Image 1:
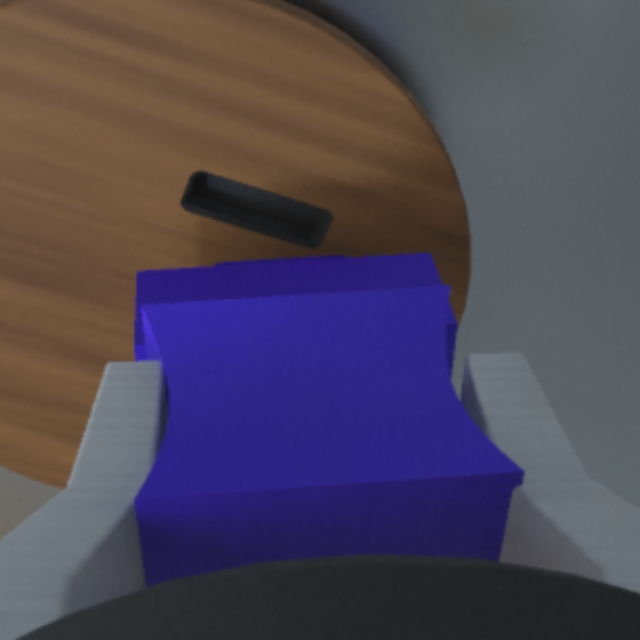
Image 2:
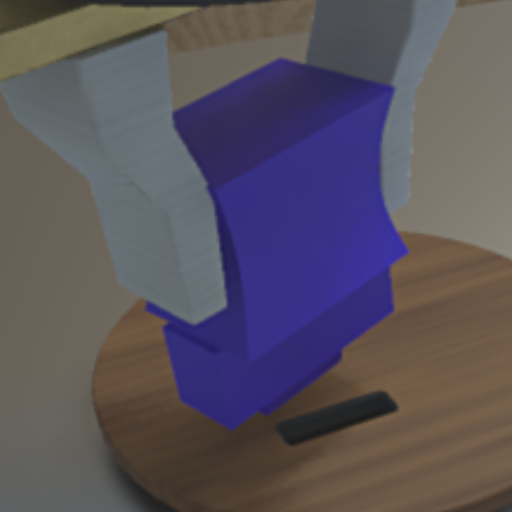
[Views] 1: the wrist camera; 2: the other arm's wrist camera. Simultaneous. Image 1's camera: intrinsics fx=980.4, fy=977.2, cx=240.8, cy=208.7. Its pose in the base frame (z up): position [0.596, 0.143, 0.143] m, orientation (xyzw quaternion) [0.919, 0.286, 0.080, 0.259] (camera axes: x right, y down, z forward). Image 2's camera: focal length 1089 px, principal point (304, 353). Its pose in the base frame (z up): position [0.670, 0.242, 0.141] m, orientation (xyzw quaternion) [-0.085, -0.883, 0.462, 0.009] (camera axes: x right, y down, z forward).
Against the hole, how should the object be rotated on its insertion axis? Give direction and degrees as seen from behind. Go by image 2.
Clockwise 22°
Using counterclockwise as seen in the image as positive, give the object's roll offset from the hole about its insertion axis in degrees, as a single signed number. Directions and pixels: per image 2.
22
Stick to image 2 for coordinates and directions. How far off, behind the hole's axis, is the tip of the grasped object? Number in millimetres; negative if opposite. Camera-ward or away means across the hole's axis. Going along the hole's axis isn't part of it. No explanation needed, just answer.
3.0
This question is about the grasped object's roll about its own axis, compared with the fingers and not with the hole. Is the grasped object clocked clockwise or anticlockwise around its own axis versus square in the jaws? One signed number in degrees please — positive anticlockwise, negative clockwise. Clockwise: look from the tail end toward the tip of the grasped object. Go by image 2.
0
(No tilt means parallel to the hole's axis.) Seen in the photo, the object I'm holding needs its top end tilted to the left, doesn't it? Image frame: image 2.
No
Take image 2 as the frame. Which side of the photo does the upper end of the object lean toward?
The left.
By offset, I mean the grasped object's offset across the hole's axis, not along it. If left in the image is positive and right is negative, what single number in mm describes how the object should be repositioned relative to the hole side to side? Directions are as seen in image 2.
-7.7 mm
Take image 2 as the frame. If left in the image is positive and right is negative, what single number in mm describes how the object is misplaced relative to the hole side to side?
+7.7 mm
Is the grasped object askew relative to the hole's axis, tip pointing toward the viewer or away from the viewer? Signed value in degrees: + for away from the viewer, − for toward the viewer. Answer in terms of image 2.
1
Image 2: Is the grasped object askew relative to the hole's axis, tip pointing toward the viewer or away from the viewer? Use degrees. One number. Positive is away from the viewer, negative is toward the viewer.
1
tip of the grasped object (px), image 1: (280, 272)
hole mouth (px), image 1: (257, 210)
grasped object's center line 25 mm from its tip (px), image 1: (297, 378)
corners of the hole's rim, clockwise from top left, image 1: (196, 173), (329, 215), (315, 245), (184, 205)
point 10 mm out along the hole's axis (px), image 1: (258, 244)
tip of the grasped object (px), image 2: (295, 382)
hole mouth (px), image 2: (337, 417)
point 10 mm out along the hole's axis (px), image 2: (334, 376)
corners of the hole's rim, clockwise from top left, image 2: (277, 425), (381, 391), (396, 409), (290, 444)
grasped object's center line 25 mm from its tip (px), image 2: (277, 275)
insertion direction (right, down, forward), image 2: [0.06, 0.82, 0.57]
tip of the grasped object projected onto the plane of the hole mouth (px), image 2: (298, 410)
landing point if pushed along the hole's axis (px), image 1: (279, 248)
